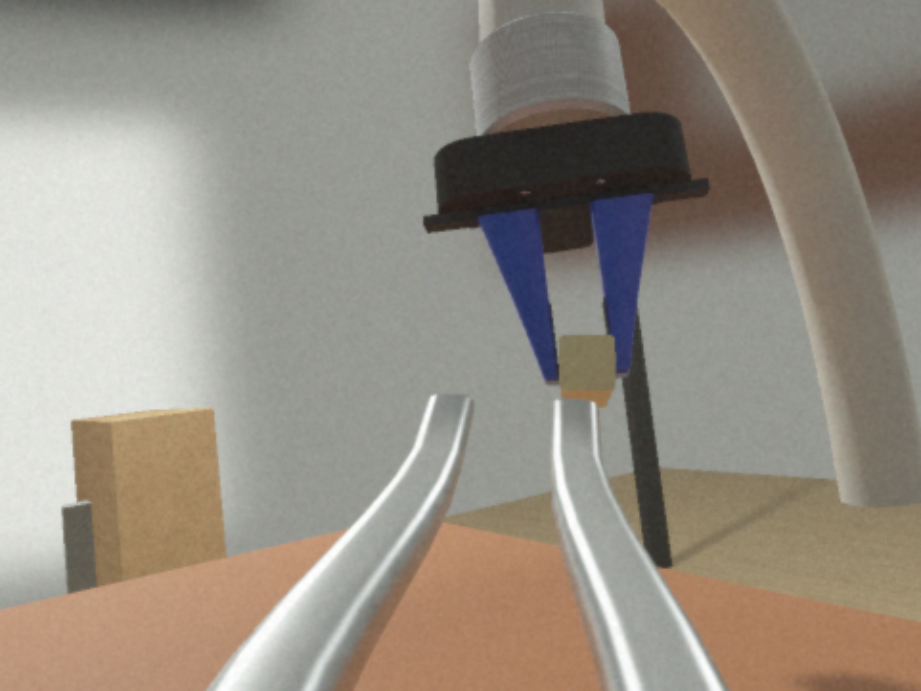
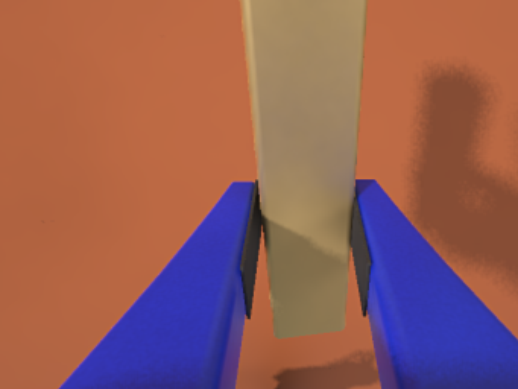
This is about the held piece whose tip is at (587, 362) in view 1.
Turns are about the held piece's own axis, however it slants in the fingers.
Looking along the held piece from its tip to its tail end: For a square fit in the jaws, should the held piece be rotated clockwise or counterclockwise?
counterclockwise
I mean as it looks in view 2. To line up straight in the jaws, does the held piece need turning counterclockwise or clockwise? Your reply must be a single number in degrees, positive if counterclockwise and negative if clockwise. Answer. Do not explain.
-7
